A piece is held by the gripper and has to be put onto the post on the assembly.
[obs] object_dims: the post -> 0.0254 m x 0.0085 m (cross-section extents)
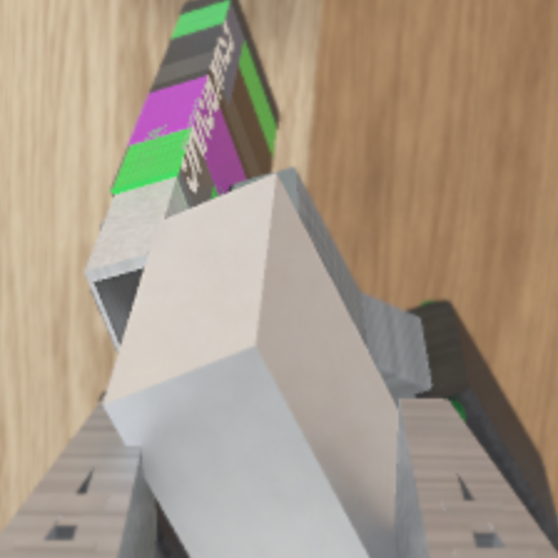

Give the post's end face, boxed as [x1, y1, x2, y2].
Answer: [84, 251, 229, 457]
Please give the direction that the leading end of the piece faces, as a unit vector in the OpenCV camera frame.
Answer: [0.07, -0.27, 0.96]
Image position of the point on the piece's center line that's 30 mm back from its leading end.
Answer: (263, 516)
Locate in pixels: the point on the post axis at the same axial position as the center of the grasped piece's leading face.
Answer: (143, 415)
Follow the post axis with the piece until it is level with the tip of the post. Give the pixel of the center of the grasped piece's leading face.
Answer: (286, 265)
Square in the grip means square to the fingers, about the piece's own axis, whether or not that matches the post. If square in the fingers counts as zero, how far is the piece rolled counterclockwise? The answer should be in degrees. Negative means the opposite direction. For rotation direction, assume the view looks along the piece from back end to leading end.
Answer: 26
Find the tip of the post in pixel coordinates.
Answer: (158, 357)
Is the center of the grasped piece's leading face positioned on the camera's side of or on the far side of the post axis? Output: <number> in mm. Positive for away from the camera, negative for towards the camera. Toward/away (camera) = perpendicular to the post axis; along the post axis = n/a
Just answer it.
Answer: -14.5
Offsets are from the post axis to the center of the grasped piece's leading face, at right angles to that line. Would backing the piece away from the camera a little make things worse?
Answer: No
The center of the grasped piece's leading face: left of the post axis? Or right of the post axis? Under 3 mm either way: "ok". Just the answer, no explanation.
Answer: right
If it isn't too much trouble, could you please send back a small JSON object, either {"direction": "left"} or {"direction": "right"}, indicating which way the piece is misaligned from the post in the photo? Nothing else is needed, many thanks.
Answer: {"direction": "right"}
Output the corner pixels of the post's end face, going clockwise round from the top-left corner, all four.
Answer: (84, 271), (154, 251), (229, 439), (161, 457)
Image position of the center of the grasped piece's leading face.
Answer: (281, 318)
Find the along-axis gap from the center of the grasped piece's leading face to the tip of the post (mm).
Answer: 11.1 mm
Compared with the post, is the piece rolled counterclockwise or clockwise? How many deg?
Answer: counterclockwise, 7°
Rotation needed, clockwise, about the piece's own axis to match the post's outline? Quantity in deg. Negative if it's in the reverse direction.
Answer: 7
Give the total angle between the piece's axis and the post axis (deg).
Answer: 0°
